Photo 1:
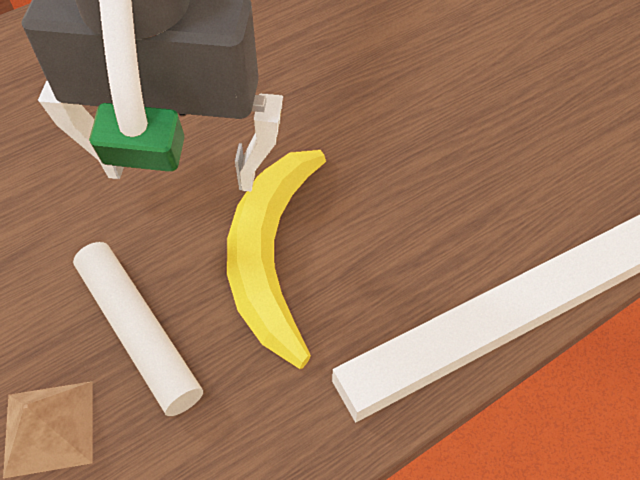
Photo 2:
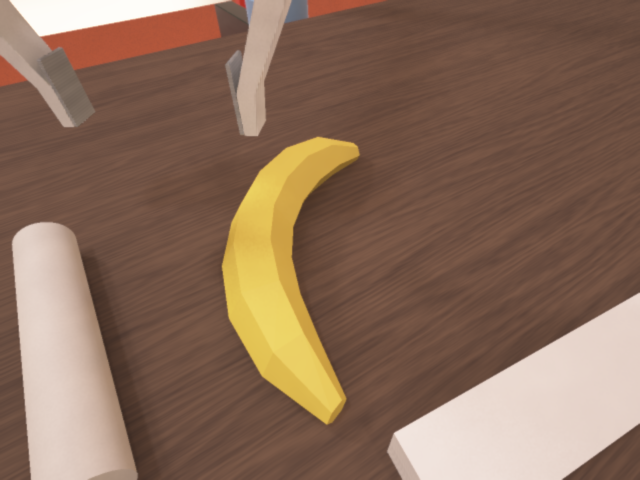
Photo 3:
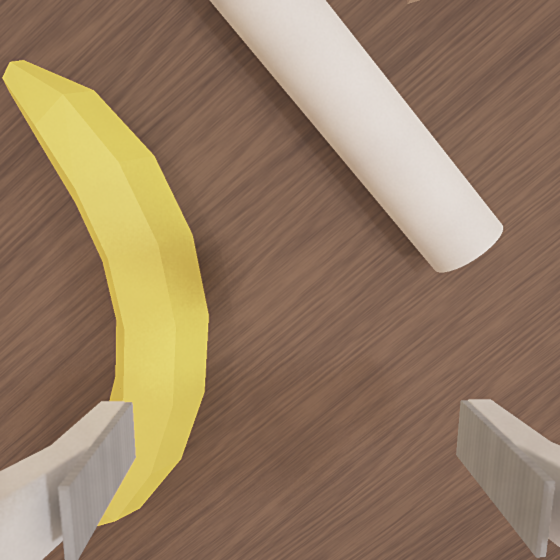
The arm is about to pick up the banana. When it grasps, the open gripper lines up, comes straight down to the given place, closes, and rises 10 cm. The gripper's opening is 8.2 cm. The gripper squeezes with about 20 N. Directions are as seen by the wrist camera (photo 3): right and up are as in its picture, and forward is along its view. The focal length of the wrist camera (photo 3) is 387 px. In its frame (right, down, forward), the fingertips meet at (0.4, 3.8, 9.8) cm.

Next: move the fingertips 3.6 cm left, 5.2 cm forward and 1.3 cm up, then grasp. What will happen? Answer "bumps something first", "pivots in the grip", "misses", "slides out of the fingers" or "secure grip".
secure grip
